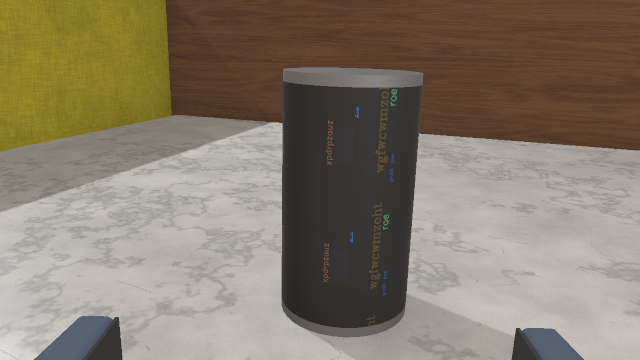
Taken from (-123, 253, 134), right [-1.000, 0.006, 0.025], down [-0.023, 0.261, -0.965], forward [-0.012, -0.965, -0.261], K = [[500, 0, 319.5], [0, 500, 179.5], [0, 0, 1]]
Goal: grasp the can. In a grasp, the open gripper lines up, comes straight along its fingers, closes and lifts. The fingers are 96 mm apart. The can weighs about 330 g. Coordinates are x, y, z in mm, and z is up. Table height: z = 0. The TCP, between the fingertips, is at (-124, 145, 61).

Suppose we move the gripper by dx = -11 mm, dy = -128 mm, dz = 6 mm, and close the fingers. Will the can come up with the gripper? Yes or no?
Yes
